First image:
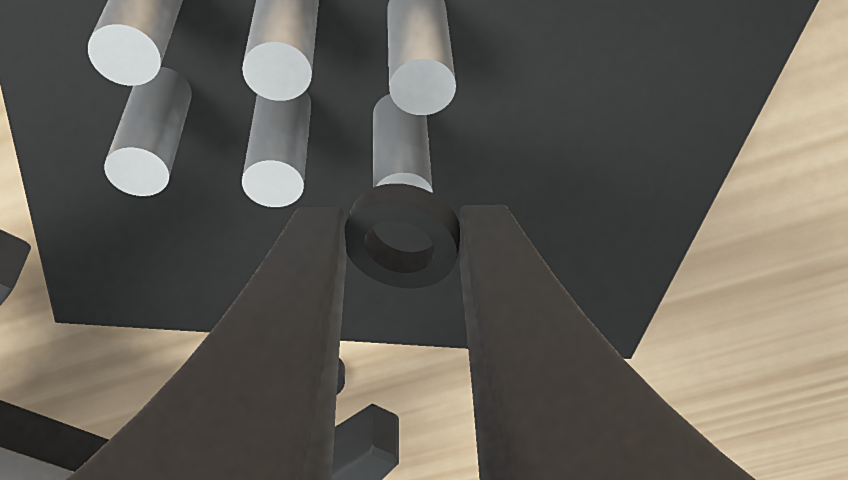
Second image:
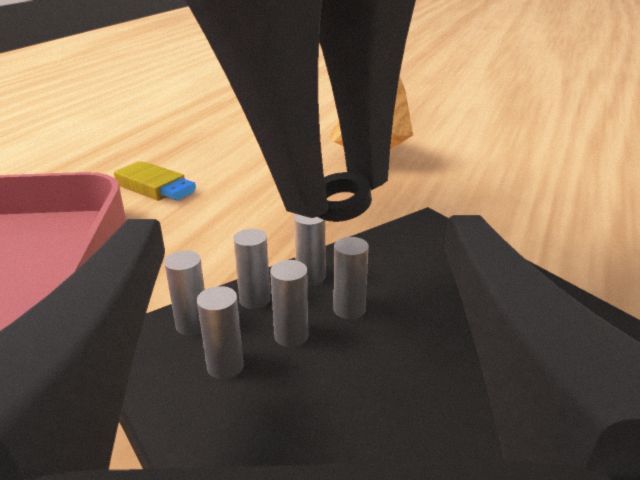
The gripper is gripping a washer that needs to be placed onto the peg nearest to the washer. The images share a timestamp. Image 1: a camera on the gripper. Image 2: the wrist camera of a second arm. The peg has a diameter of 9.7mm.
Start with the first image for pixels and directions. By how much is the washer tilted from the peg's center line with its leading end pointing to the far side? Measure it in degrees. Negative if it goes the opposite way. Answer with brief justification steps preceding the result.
Leading end at (405, 226)
10 mm back along its center line: (391, 273)
If it were straight, that would be at (407, 275)
The difference has a component of 0.9 px to the near side
At about 4.95 px/mm, that's 0.9 / 4.95 = 0.2 mm
Its rear end leans asin(0.2 / 10) = 1° that way, so its leading end points to the far side
=> 1

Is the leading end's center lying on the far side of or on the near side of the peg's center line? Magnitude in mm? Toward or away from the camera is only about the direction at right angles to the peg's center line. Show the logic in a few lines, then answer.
The first image: leading end at (405, 226), peg at (403, 195)
The second image: leading end at (341, 203), peg at (351, 245)
Let g be the gap along the axis, d the offset away from the first image's camera, and s the offset to the right in the first image
s ≈ 0.2 mm
In the first image it looks 4.6 mm out along the axis: 0.65 g + 0.76 d = 4.6
In the second image it looks 11.6 mm out along the axis: 0.85 g - 0.35 d + 0.39 s = 11.6
Solving: g = 11.9 mm, d = -4.1 mm
=> Near side, 4.1 mm

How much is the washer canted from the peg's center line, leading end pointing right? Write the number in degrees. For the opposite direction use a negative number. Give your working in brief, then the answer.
Leading end at (405, 226)
10 mm back along its center line: (391, 273)
If it were straight, that would be at (407, 275)
The difference has a component of 16.2 px left
At about 7.16 px/mm, that's 16.2 / 7.16 = 2.3 mm
Its rear end leans asin(2.3 / 10) = 13° that way, so its leading end points right
=> 13
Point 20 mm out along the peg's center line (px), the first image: (406, 286)
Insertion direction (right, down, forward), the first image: [-0.04, -0.69, 0.72]
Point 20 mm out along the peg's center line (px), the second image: (353, 180)
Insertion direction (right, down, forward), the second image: [0.00, 0.86, 0.52]
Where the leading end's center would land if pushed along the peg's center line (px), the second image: (341, 239)
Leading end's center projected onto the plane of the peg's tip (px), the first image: (403, 175)
